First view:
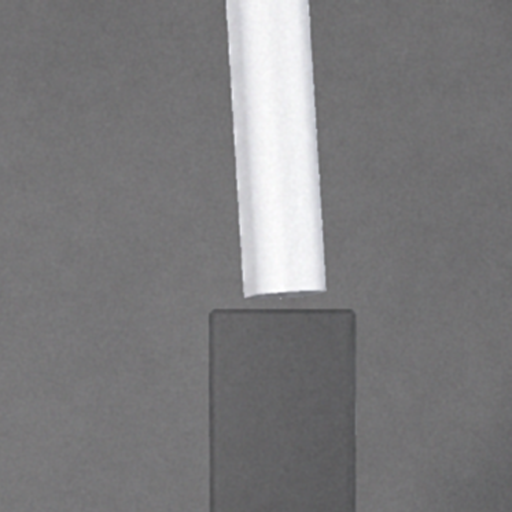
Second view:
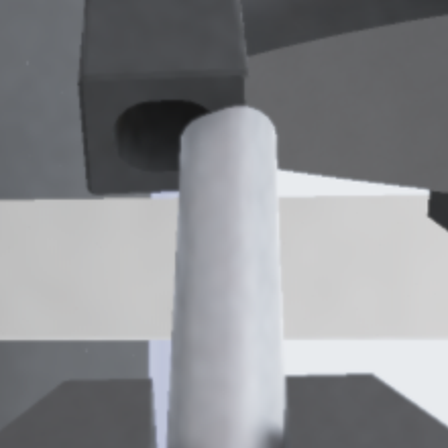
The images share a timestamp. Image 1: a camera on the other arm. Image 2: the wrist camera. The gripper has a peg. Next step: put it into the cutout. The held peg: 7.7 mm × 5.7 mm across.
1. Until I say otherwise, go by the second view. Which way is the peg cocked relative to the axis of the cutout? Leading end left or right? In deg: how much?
right, 3 deg
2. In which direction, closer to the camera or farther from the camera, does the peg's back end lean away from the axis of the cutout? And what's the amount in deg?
farther, 3 deg
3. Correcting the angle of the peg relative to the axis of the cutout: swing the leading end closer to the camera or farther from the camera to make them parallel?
farther
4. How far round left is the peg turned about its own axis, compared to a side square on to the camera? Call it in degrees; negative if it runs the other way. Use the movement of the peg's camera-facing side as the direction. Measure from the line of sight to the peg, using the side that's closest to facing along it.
22
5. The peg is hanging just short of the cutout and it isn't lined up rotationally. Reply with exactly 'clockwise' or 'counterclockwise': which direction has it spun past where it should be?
counterclockwise
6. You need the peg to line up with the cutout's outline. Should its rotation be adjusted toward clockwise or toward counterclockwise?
It should be adjusted toward clockwise.
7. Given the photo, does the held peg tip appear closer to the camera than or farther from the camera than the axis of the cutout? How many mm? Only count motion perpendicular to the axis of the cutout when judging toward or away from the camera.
closer, 0.1 mm
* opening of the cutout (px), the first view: (282, 309)
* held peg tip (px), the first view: (284, 294)
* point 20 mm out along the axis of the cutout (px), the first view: (282, 69)
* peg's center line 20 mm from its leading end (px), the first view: (269, 42)
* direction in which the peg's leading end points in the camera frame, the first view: [0.06, 1.00, 0.00]
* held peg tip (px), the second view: (228, 139)
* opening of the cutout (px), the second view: (166, 136)
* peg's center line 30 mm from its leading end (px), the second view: (226, 419)
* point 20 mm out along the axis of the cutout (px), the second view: (169, 291)
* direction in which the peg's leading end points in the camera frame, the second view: [0.01, -0.61, 0.79]
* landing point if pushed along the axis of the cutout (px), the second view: (227, 132)
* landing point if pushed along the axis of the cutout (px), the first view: (284, 308)
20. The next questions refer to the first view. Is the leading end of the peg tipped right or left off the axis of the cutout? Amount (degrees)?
right, 3 deg
